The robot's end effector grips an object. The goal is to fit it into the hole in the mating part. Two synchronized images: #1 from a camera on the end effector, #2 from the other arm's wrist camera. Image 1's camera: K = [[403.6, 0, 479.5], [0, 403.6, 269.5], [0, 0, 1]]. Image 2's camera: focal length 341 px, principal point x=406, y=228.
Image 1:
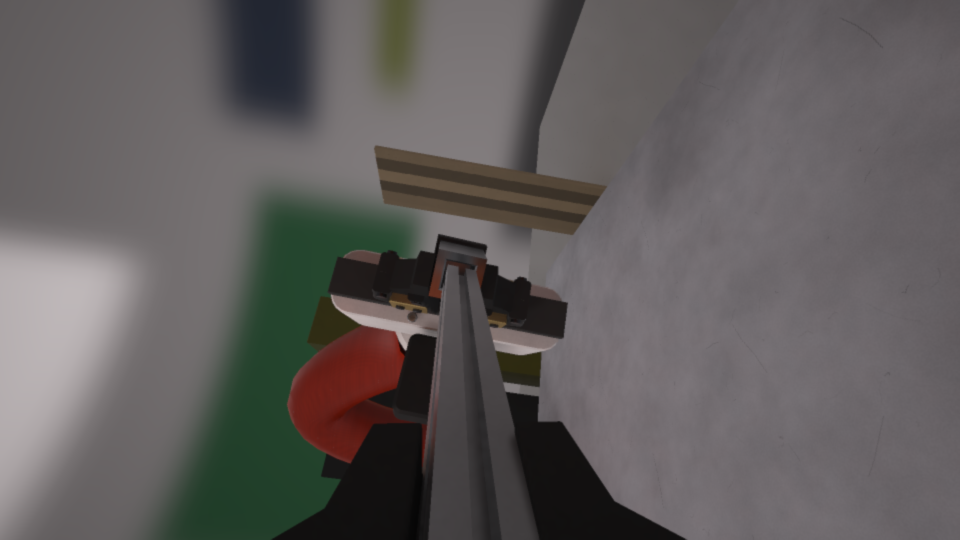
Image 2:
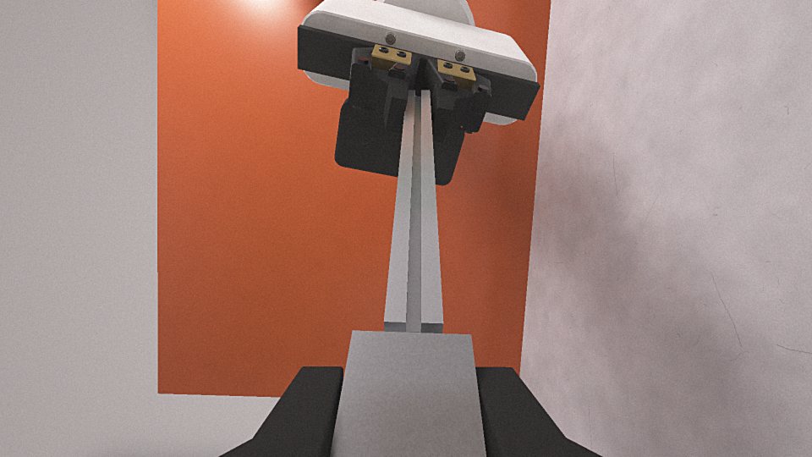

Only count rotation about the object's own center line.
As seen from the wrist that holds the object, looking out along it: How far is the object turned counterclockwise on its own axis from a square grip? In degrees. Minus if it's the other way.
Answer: -12

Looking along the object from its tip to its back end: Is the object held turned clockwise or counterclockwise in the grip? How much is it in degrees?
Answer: 12° counterclockwise

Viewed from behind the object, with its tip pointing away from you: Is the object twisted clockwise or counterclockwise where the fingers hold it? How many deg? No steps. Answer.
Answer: 12° clockwise

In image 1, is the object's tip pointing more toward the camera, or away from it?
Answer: away
